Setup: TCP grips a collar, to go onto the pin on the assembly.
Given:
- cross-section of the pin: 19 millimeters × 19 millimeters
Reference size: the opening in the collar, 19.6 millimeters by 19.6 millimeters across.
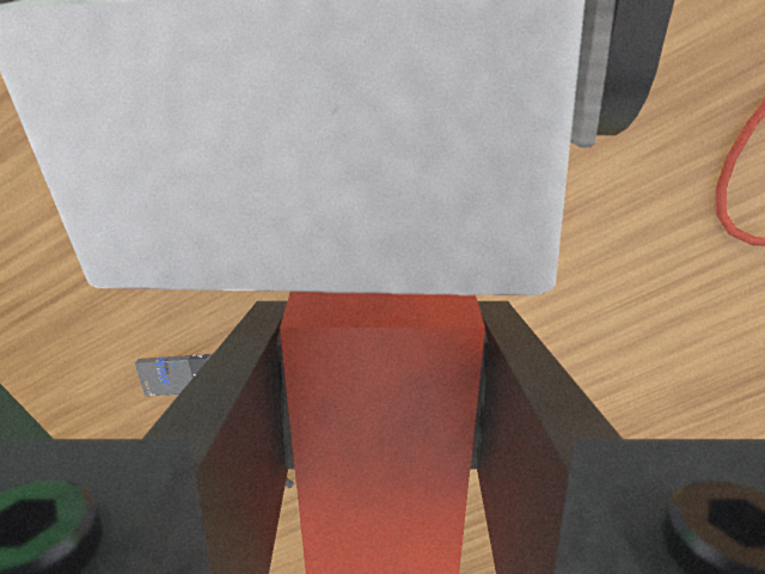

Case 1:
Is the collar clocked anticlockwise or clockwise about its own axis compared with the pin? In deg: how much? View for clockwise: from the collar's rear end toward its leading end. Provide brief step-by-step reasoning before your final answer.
Across its leading end, its midline runs from (179, 194) to (537, 190)
Matched to the pin, that would run from (170, 205) to (533, 179)
So it's rolled about 9° clockwise
=> 9 degrees clockwise

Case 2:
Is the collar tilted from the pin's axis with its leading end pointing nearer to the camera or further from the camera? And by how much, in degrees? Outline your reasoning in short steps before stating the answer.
Leading end at (349, 192)
10 mm back along its center line: (337, 88)
If it were straight, that would be at (346, 87)
The difference has a component of 1.2 px nearer to the camera
At about 2.17 px/mm, that's 1.2 / 2.17 = 0.6 mm
Its rear end leans asin(0.6 / 10) = 3° that way, so its leading end points further from the camera
=> 3 degrees further

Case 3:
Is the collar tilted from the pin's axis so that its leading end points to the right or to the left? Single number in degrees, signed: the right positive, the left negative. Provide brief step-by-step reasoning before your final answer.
Leading end at (349, 192)
10 mm back along its center line: (337, 88)
If it were straight, that would be at (346, 87)
The difference has a component of 8.6 px to the left
At about 11.16 px/mm, that's 8.6 / 11.16 = 0.8 mm
Its rear end leans asin(0.8 / 10) = 5° that way, so its leading end points to the right
=> 5

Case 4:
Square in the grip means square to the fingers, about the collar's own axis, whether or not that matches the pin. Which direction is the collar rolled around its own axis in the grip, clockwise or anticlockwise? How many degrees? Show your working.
Across its leading end, its midline runs from (179, 194) to (537, 190)
Square in the fingers, that would run from (168, 207) to (532, 177)
So it's rolled about 10° clockwise
=> 10 degrees clockwise
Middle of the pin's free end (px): (382, 278)
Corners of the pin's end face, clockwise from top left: (304, 241), (460, 241), (484, 327), (280, 327)
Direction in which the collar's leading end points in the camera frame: [0.08, 0.84, 0.54]
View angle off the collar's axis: 67 degrees
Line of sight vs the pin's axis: 61 degrees
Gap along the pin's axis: 9.7 mm
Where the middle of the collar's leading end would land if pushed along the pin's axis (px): (352, 279)
